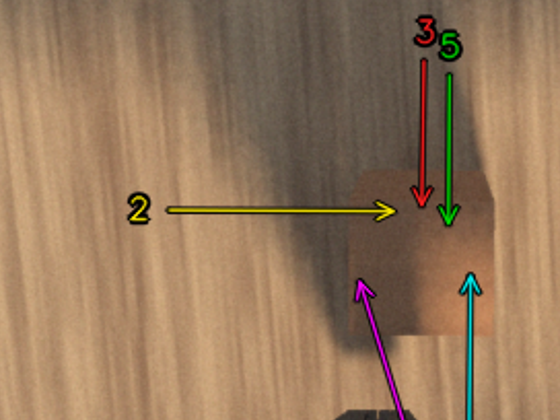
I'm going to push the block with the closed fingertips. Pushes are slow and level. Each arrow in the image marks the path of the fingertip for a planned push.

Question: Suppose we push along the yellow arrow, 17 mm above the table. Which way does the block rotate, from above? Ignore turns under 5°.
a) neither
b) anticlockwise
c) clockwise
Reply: c
